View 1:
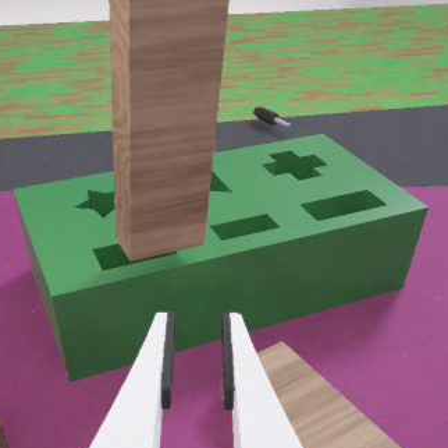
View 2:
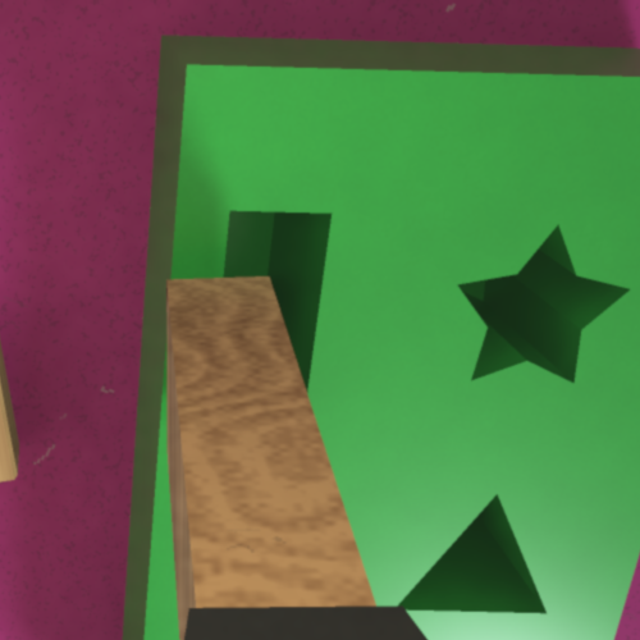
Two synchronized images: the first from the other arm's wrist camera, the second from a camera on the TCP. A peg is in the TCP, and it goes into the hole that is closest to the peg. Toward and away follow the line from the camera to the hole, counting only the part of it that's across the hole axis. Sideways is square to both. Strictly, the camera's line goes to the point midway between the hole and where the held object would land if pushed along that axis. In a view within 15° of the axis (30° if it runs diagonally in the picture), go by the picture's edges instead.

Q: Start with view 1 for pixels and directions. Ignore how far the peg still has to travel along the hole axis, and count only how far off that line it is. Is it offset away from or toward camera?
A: Toward
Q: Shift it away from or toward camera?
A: Away
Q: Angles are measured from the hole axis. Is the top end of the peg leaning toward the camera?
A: Yes
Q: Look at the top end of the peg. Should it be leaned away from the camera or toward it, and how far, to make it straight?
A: Away from the camera, 2 degrees
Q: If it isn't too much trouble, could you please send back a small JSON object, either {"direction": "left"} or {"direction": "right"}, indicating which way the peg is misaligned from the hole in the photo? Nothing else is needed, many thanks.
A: {"direction": "right"}
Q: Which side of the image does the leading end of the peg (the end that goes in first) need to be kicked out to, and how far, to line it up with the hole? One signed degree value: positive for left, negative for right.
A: -4°
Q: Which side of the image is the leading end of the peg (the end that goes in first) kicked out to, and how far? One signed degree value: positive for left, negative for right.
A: 4°
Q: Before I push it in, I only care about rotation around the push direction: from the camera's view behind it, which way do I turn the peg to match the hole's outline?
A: Clockwise
